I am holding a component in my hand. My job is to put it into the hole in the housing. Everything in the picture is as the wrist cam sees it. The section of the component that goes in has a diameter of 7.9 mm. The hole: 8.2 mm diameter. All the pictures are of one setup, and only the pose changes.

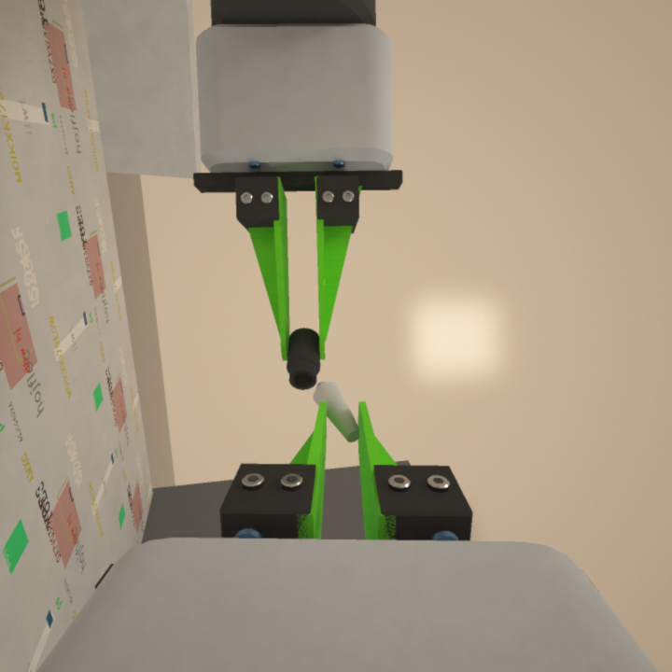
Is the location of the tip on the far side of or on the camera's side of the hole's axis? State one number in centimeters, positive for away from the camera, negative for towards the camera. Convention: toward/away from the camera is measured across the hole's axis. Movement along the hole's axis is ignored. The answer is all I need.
0.2
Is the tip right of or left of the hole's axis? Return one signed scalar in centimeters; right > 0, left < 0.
0.8
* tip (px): [321, 385]
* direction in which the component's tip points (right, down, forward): [-0.43, -0.52, 0.74]
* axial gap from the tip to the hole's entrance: 0.1 cm

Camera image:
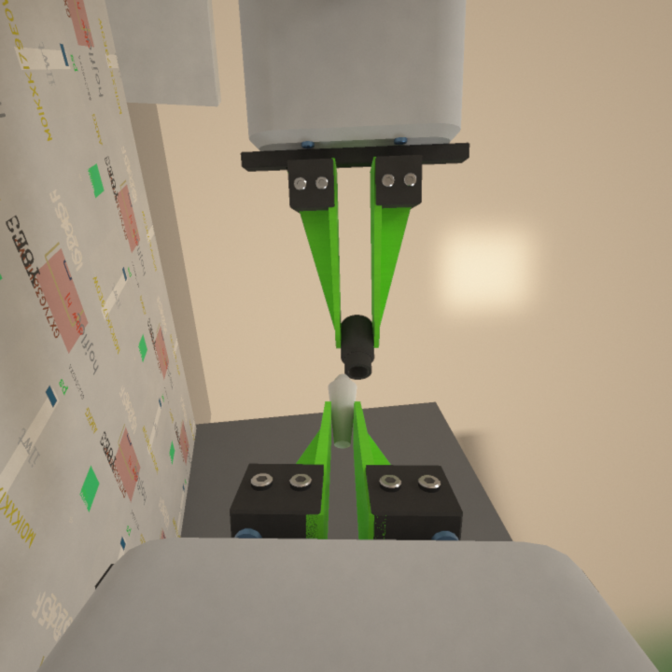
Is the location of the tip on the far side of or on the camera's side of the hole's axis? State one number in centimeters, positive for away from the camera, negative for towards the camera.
0.0
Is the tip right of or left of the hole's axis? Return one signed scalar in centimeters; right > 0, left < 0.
-0.7
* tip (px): [342, 376]
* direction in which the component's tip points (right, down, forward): [0.01, -0.76, 0.66]
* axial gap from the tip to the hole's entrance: 0.2 cm

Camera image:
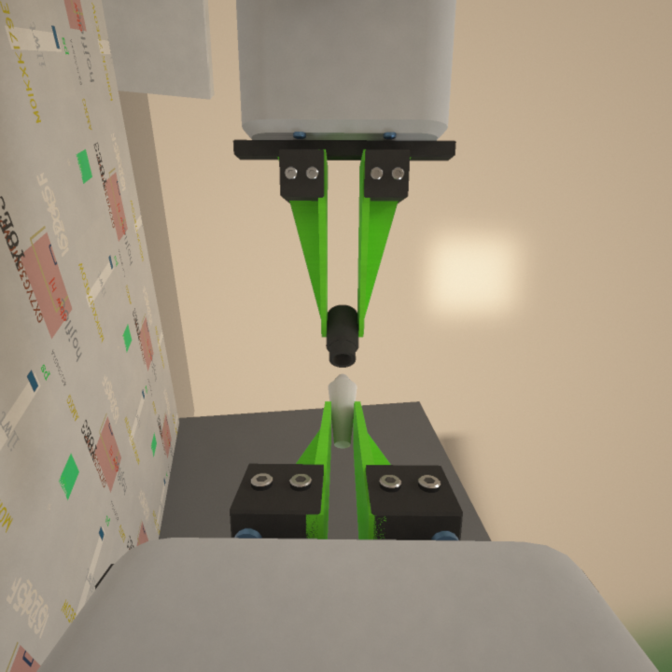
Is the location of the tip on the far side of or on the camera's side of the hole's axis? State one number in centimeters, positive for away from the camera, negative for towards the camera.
0.0
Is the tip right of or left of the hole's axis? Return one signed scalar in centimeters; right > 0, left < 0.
0.0
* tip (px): [342, 376]
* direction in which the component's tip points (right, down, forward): [0.01, -0.76, 0.66]
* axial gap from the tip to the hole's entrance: 0.9 cm

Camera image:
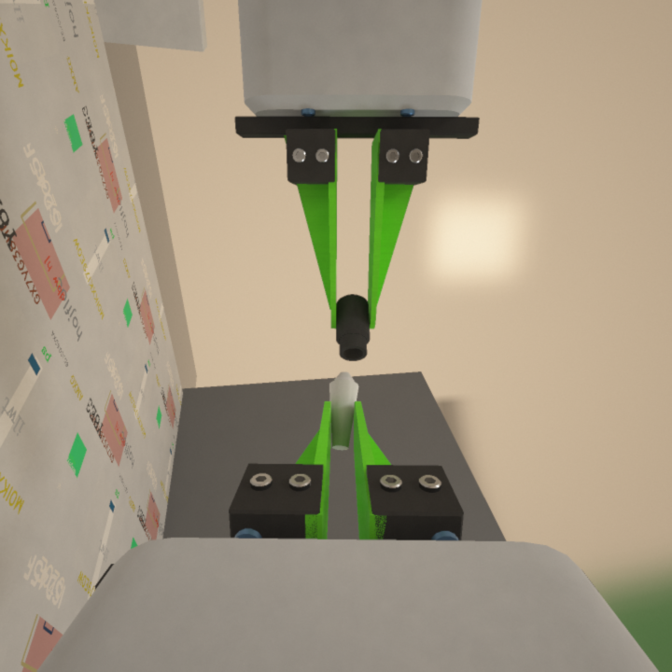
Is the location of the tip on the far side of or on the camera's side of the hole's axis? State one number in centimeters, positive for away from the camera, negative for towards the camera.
0.2
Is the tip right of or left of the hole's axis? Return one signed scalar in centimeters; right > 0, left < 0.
-0.4
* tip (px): [344, 373]
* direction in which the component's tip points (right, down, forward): [0.06, -0.86, 0.51]
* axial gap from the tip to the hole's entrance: 0.8 cm

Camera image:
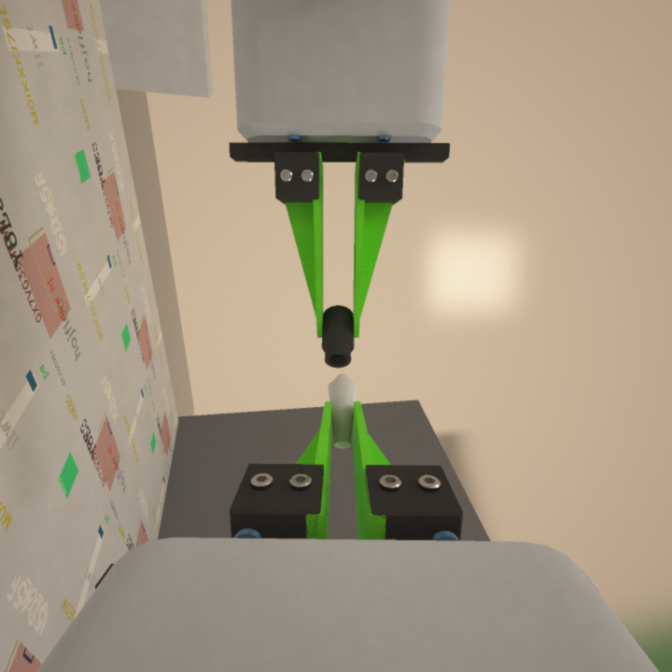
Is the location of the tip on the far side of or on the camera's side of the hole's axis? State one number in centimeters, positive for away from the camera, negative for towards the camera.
-0.2
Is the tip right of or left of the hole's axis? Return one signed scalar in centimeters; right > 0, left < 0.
0.2
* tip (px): [342, 376]
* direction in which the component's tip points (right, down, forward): [0.01, -0.76, 0.65]
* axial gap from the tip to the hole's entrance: 1.0 cm

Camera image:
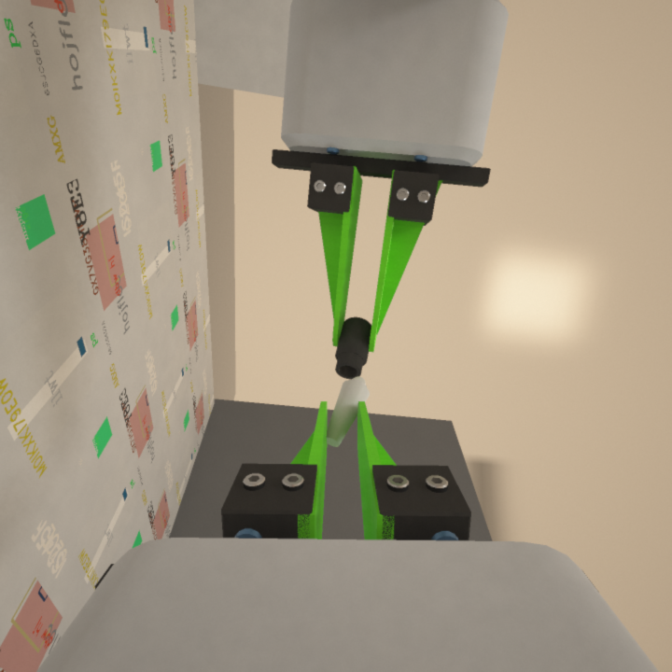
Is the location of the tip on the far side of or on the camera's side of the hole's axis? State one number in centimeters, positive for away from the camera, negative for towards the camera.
-0.6
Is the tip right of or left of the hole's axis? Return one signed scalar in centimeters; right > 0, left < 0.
0.6
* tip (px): [360, 379]
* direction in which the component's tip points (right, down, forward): [0.39, -0.69, 0.61]
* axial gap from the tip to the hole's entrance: 0.7 cm
